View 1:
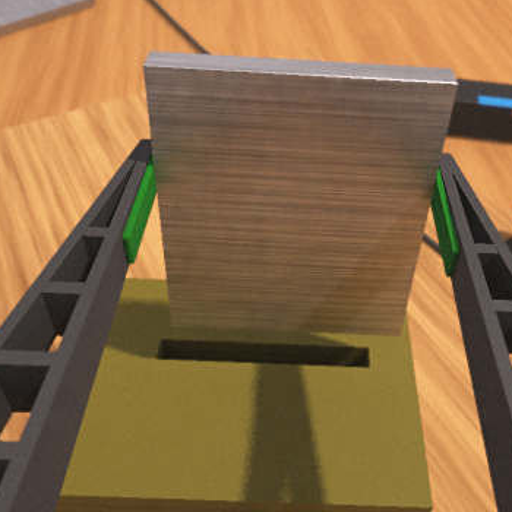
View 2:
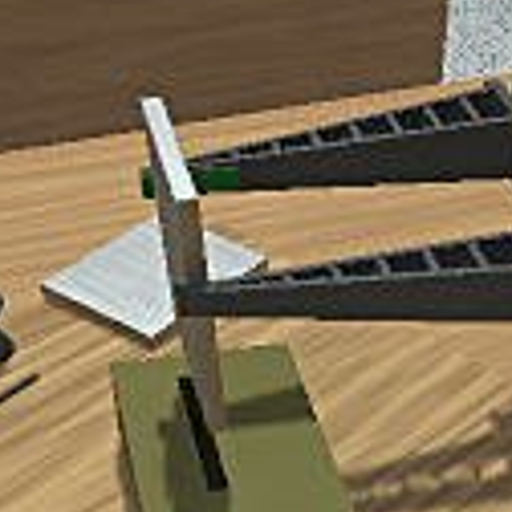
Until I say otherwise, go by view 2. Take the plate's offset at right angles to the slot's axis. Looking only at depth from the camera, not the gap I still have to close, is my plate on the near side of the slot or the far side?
It's on the far side.

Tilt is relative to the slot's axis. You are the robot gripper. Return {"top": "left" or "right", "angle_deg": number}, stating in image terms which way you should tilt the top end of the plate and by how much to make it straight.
{"top": "right", "angle_deg": 3.6}

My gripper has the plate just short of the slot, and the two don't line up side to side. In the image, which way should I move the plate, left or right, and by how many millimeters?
Left, 1 mm

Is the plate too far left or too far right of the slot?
right

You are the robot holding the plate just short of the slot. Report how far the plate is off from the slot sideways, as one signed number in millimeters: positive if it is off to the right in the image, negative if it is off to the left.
+1 mm
